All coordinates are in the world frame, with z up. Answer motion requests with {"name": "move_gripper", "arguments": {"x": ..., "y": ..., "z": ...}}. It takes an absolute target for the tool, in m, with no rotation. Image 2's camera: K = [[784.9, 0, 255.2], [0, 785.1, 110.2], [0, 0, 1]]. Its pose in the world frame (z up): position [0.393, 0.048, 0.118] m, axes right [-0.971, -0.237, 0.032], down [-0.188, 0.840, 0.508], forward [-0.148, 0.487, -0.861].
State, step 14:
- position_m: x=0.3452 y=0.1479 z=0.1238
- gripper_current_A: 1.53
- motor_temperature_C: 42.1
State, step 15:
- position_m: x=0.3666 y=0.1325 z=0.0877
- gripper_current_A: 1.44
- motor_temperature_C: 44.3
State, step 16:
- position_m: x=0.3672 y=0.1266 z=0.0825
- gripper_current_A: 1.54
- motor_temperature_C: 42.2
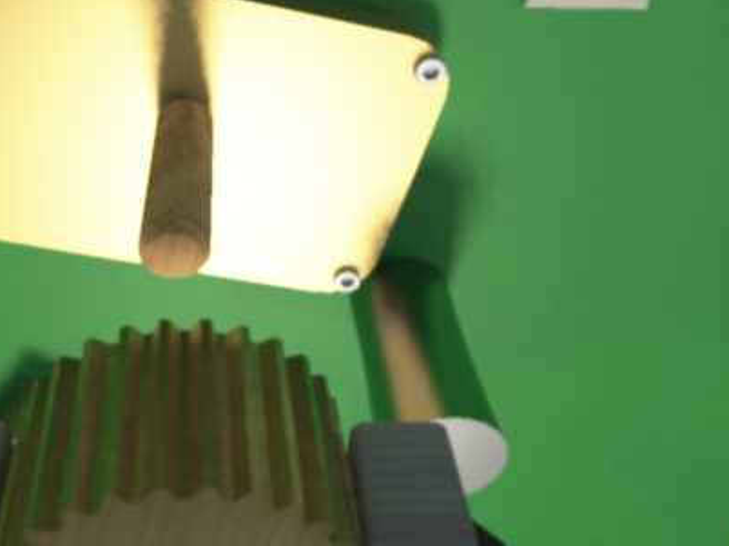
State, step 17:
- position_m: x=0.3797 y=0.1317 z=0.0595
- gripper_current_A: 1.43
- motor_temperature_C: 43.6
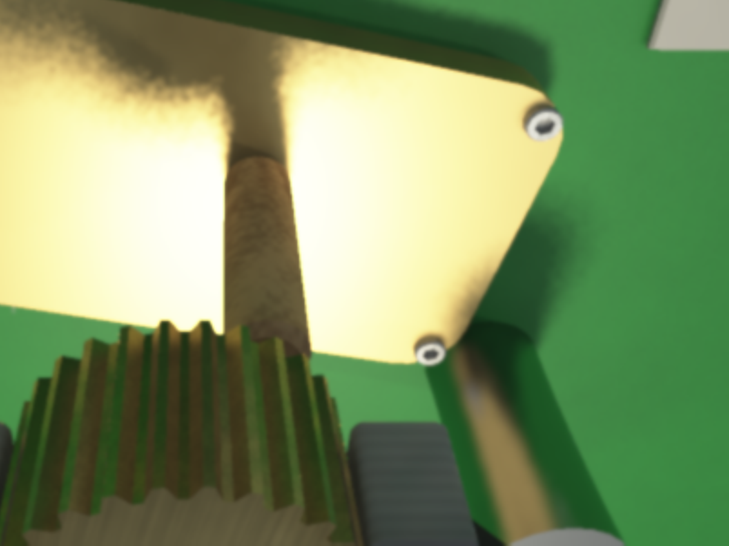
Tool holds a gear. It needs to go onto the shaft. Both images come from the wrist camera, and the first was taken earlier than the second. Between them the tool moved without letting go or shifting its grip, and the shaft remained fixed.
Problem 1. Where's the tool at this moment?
x=0.3797 y=0.1317 z=0.0595

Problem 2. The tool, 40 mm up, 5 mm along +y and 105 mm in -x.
{"name": "move_gripper", "arguments": {"x": 0.2747, "y": 0.1367, "z": 0.0995}}

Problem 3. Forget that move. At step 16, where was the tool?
x=0.3672 y=0.1266 z=0.0825
